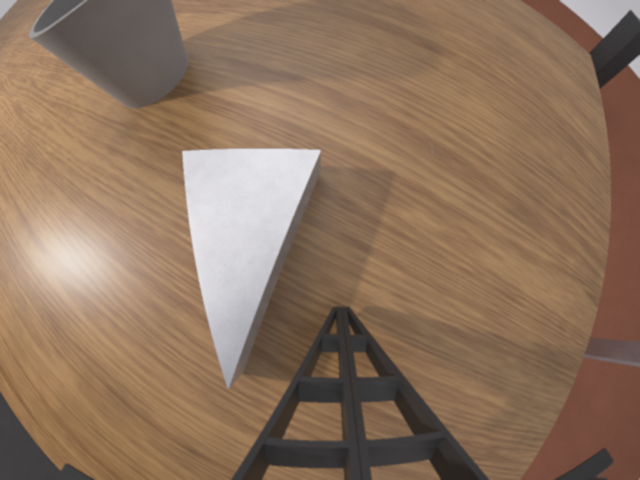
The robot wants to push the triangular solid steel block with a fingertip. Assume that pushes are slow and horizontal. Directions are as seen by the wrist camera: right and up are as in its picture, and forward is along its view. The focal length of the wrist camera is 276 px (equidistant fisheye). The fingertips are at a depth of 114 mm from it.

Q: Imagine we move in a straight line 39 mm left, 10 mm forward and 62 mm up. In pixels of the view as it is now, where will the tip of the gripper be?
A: (255, 171)

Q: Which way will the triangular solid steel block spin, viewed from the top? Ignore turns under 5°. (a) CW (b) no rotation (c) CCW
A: c
